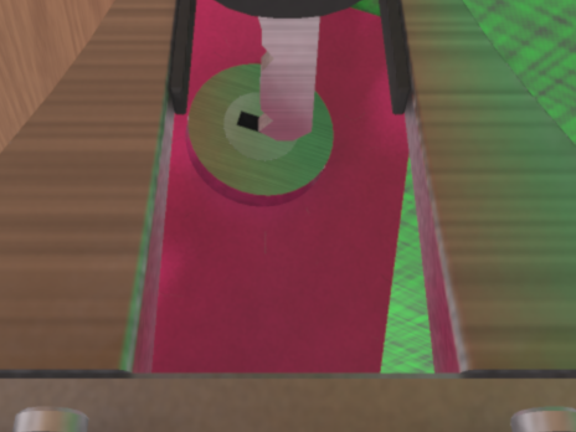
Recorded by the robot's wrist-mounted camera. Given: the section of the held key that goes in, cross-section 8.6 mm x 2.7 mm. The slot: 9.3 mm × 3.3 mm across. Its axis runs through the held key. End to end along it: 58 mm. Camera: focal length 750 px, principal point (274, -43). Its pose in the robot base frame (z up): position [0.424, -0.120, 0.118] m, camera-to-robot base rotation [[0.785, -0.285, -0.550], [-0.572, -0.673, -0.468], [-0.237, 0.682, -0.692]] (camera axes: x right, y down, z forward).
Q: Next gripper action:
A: Tilt the held key's rear end 10° to the right and 3° further from the camera, pivoting on its tip. Turn it 14° clockwise, as seen from its rear end. Shift the held key 4.4 mm to the left and 9.8 mm further from the camera. Then push it straight in.
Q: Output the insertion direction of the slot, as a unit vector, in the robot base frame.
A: [-0.73, -0.69, 0.00]
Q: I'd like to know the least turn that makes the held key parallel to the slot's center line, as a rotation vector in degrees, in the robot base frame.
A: [-2, 2, -10]
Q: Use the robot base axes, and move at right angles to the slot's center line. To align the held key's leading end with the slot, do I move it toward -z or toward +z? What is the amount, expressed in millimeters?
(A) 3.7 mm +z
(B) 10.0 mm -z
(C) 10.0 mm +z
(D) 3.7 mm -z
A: B
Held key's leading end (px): (284, 133)
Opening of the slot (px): (261, 125)
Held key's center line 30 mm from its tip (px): (287, 22)
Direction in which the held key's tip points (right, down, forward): [0.00, 0.68, 0.73]
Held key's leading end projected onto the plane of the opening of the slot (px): (268, 177)
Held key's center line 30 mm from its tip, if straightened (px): (326, 24)
